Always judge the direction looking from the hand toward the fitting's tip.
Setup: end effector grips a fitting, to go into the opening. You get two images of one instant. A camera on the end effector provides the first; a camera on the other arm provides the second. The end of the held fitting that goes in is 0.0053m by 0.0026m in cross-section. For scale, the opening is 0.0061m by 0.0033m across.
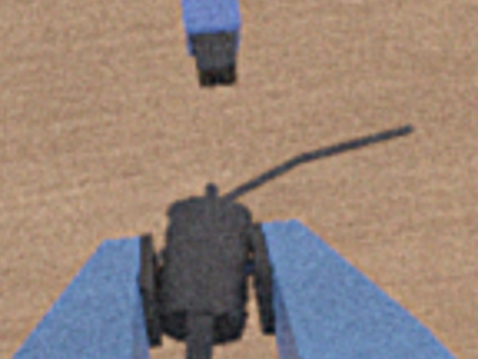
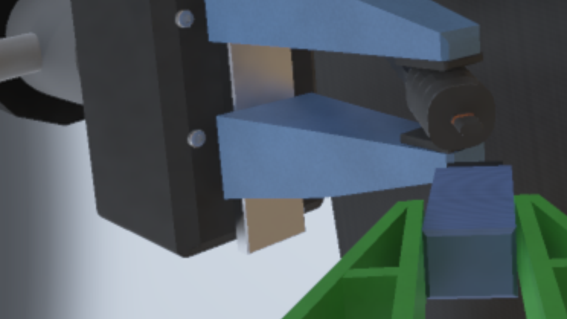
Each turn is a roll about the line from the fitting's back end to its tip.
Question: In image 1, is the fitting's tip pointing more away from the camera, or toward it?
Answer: away

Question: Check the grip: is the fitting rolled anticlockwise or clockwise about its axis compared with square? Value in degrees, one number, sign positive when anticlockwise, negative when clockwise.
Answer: -2
